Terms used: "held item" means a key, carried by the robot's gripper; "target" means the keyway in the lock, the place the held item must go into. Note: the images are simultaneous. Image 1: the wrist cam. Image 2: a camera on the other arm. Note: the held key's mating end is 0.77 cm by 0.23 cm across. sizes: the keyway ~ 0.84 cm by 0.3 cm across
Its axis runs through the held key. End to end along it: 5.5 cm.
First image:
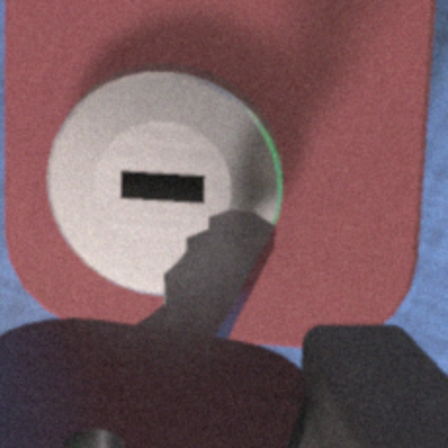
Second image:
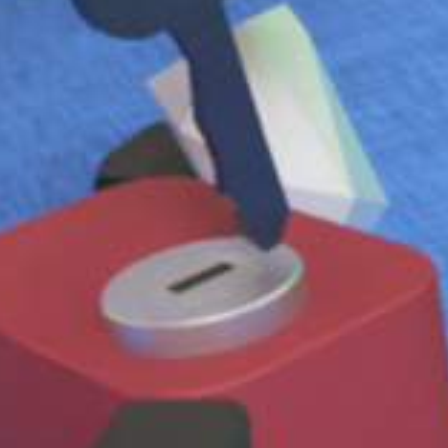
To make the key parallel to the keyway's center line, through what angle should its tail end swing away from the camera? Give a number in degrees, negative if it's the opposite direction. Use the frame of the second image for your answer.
+5.5

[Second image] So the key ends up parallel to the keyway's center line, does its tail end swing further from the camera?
Yes

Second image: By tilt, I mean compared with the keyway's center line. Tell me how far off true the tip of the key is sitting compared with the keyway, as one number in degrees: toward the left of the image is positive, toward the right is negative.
-7.3°

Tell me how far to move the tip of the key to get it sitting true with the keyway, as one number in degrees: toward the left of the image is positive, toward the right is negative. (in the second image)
7.3°

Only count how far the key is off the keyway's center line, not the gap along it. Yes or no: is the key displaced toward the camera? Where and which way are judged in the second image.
No

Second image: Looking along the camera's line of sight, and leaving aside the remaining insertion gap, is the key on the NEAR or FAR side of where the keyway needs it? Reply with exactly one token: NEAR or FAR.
FAR
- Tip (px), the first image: [241, 221]
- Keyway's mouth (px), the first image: [162, 186]
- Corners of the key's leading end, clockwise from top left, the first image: [230, 209], [253, 211], [252, 233], [229, 230]
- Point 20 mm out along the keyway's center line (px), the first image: [141, 257]
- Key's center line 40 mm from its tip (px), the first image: [133, 400]
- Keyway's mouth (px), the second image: [201, 278]
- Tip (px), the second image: [267, 246]
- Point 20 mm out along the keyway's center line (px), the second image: [169, 115]
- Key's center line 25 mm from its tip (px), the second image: [203, 56]
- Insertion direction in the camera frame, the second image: [0.14, 0.95, 0.30]
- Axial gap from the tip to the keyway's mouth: 1.4 mm
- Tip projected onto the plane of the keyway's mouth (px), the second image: [269, 257]
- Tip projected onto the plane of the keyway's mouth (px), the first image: [242, 216]

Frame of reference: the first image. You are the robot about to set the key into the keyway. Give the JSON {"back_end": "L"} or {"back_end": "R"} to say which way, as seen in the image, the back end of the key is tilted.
{"back_end": "L"}

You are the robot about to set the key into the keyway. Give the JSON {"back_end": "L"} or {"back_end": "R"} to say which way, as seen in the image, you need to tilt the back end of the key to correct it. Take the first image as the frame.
{"back_end": "R"}

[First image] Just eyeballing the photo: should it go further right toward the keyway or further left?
It should go further left.

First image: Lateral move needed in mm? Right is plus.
-8.3 mm
